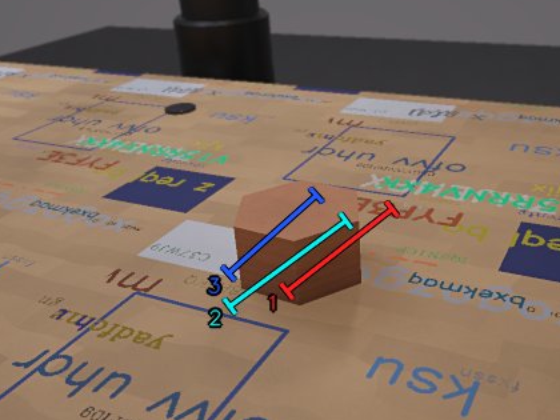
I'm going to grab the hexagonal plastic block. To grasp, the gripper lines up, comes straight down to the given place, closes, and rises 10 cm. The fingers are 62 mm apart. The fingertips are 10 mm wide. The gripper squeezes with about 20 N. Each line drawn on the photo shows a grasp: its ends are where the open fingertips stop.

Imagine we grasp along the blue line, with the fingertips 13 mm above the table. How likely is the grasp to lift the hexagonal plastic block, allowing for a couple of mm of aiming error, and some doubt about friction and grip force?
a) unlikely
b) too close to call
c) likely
c
